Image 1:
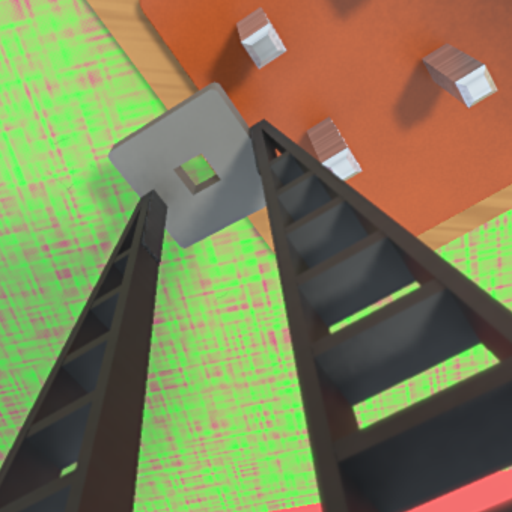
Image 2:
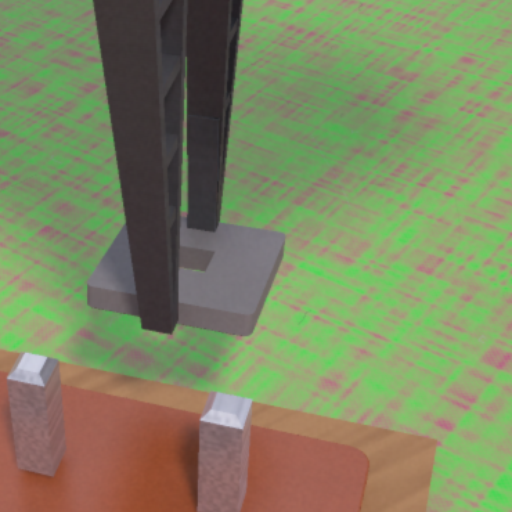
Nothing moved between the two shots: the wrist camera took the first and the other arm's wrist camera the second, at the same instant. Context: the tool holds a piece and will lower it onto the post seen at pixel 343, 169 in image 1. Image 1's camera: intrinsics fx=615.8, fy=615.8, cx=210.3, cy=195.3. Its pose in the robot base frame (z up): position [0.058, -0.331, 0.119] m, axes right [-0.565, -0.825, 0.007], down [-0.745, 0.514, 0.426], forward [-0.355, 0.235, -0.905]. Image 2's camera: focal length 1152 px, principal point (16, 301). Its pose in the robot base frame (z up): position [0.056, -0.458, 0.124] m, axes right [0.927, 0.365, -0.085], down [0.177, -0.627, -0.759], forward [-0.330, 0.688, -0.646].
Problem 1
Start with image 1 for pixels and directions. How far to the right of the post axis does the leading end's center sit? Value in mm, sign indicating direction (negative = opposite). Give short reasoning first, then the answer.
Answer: Leading end at (199, 165), post at (343, 169)
Gap along the axis ≈ 2.2 mm
Pushed straight on, it lands at (199, 161)
Its miss has a component of 136.8 px left
Scale that way ≈ 4.33 px/mm
Offset = 136.8 / 4.33 = 31.6 mm
=> -31.6
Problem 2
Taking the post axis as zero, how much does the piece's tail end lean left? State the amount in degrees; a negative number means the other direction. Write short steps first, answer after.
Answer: Leading end at (199, 165)
10 mm back along its center line: (193, 186)
If it were straight, that would be at (199, 183)
The difference has a component of 6.2 px left
At about 4.64 px/mm, that's 6.2 / 4.64 = 1.3 mm
Its tail end leans asin(1.3 / 10) = 7° that way, so its leading end points right
=> +7
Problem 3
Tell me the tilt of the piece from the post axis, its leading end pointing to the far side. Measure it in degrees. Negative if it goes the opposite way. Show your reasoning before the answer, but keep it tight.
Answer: Leading end at (199, 165)
10 mm back along its center line: (193, 186)
If it were straight, that would be at (199, 183)
The difference has a component of 1.9 px to the far side
At about 4.3 px/mm, that's 1.9 / 4.3 = 0.4 mm
Its tail end leans asin(0.4 / 10) = 2° that way, so its leading end points to the near side
=> -2
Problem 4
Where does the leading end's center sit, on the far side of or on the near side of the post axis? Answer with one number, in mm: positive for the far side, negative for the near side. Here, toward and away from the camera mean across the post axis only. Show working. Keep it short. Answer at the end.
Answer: Image 1: leading end at (199, 165), post at (343, 169)
Image 2: leading end at (187, 280), post at (32, 362)
Let g be the gap along the axis, d the offset away from image 1's camera, and s the offset to the right in image 1
s ≈ -31.6 mm
In image 1 it looks -15.6 mm out along the axis: 0.44 g + 0.87 d + 0.22 s = -15.6
In image 2 it looks 12.0 mm out along the axis: 0.73 g + 0.48 d - 0.49 s = 12.0
Solving: g = 2.6 mm, d = -11.3 mm
=> -11.3
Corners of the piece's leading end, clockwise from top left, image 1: (110, 146), (216, 79), (289, 184), (185, 239)
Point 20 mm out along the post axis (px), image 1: (362, 207)
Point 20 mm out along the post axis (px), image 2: (22, 273)
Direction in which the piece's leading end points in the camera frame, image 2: [0.03, 0.84, 0.54]
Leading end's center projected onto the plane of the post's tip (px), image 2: (187, 289)
